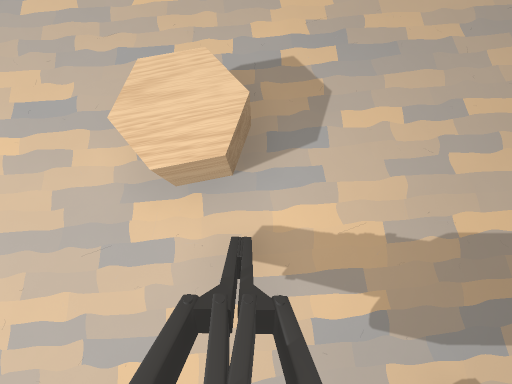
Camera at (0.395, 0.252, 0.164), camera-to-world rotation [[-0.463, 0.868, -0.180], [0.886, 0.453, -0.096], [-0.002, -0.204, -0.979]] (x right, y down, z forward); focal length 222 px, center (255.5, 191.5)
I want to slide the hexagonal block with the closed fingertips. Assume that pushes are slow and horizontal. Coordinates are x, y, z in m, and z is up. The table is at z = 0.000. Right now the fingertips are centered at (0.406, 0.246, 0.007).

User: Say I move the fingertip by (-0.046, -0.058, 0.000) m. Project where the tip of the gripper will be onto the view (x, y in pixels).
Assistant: (202, 153)

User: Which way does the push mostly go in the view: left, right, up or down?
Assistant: up

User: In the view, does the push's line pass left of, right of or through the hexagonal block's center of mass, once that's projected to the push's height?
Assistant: Through it

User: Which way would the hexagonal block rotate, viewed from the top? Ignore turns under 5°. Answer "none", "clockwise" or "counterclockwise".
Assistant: none

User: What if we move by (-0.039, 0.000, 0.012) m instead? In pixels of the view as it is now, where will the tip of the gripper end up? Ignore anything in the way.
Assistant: (268, 194)

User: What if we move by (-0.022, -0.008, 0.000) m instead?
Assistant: (246, 213)
